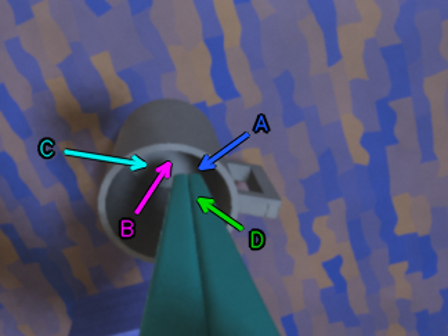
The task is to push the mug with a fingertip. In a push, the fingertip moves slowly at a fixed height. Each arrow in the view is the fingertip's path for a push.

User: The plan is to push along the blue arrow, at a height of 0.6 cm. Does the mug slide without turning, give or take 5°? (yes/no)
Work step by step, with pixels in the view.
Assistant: The push goes from (246, 135) to (201, 168).
In the view, it goes mostly left.
The center of mass is at (177, 168). Projected to the push's height, it's at (175, 150).
The push's line passes below the center of mass.
Pushing left, below the center of mass, turns it clockwise.
Answer: no
